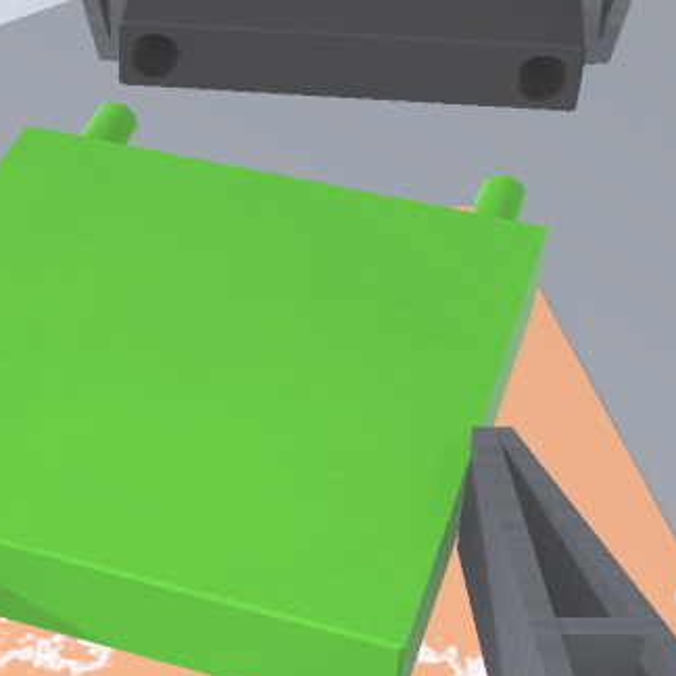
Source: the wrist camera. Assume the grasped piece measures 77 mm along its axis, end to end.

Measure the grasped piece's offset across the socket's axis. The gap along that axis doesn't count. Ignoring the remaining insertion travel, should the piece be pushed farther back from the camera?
No.

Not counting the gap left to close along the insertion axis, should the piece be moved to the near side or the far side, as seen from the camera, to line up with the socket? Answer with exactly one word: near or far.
near

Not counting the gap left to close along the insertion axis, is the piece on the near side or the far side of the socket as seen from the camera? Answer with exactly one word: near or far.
far

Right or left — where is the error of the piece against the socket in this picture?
Left

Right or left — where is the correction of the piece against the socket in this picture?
Right

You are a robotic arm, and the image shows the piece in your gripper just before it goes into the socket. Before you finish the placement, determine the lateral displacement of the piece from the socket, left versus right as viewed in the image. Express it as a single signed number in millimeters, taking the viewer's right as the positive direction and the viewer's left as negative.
-4 mm

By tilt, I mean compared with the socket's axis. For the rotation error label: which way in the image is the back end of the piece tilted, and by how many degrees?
Left, 12.6°
